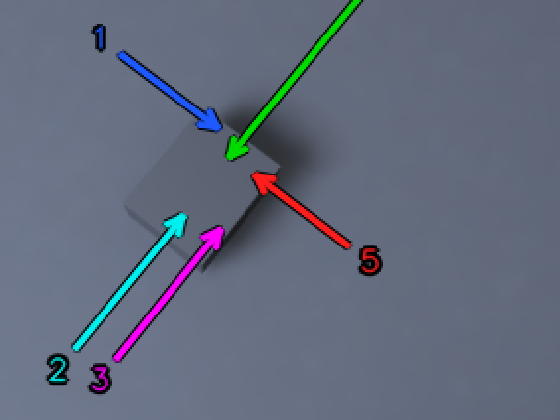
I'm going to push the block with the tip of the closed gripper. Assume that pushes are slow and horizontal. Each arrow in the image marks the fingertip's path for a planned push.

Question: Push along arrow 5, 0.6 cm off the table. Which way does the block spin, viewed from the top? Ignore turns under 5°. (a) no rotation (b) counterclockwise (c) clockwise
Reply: b
